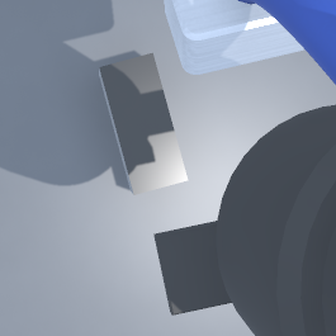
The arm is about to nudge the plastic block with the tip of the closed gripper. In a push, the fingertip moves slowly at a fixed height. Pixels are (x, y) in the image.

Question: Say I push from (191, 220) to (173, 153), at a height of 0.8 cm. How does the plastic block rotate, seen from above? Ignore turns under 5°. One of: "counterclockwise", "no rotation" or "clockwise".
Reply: counterclockwise
